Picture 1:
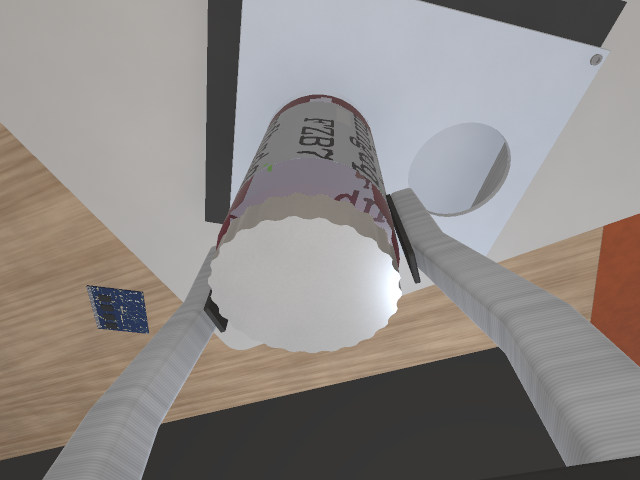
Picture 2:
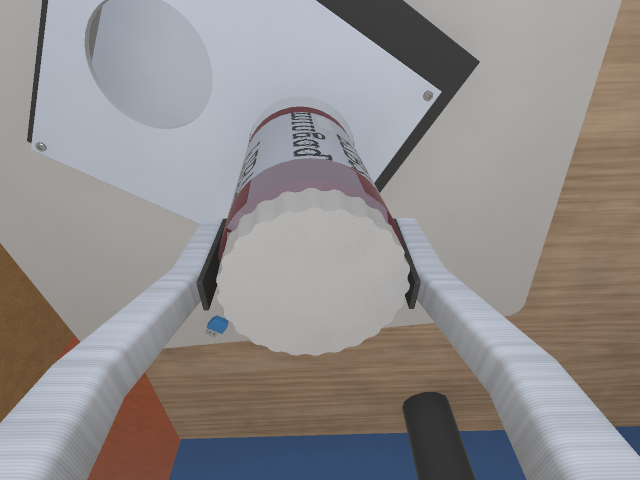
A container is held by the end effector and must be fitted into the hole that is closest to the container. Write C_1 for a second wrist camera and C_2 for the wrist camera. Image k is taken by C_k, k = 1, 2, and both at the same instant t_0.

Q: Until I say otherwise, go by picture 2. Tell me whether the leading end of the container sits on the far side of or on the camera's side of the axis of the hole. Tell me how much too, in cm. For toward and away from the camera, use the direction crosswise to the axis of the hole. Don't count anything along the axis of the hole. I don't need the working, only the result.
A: Far side, 0.15 cm

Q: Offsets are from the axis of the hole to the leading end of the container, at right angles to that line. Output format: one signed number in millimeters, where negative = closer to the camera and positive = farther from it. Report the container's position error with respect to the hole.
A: 1.5

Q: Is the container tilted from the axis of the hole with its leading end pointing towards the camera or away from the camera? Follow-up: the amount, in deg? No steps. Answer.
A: Away, 2°

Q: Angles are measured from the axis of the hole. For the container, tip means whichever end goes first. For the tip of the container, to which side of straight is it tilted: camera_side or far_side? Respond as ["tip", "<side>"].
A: ["tip", "far_side"]

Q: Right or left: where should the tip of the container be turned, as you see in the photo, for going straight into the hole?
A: right

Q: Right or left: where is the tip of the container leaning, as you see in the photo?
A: left

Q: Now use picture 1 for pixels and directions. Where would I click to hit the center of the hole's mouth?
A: (318, 146)

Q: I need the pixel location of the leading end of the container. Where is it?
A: (319, 150)

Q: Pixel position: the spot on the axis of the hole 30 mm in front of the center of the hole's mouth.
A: (319, 166)

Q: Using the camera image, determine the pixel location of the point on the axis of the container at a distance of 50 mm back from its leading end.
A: (314, 194)

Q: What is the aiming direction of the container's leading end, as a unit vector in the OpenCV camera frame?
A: [0.04, -0.61, 0.79]

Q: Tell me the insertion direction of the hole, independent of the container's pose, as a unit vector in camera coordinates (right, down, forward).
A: [-0.02, -0.57, 0.82]

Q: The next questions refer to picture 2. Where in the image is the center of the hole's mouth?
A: (301, 152)

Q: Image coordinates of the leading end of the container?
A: (300, 161)

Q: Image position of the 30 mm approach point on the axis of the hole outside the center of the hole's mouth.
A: (300, 172)

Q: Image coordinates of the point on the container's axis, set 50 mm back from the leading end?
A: (305, 200)

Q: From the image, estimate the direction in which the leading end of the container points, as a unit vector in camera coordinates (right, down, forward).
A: [-0.09, -0.55, 0.83]

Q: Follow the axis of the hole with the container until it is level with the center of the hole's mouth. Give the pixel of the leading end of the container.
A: (301, 154)

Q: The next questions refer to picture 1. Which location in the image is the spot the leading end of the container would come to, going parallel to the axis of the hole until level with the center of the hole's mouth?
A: (318, 144)
